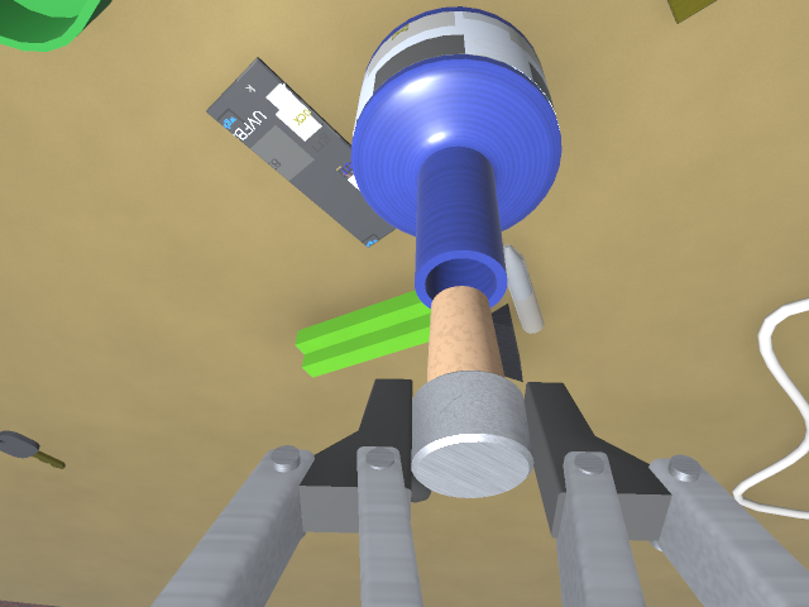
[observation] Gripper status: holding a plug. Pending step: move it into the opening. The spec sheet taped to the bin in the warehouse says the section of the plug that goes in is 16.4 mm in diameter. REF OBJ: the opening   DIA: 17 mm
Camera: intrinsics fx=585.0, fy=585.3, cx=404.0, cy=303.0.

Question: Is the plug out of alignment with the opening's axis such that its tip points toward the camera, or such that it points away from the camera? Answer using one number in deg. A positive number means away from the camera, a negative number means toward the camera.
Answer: 1
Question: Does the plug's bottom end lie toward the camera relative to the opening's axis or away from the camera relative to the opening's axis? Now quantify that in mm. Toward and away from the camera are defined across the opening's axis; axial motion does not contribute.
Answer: 4.7 mm away
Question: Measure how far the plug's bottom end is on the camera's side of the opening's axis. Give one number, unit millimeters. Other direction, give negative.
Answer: -4.7
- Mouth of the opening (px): (460, 285)
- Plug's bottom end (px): (460, 307)
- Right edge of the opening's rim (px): (496, 283)
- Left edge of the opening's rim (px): (425, 286)
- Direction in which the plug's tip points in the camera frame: [0.01, -0.71, 0.71]
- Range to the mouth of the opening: 13.9 cm
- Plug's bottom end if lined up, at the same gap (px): (461, 293)
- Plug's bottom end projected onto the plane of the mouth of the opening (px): (459, 298)
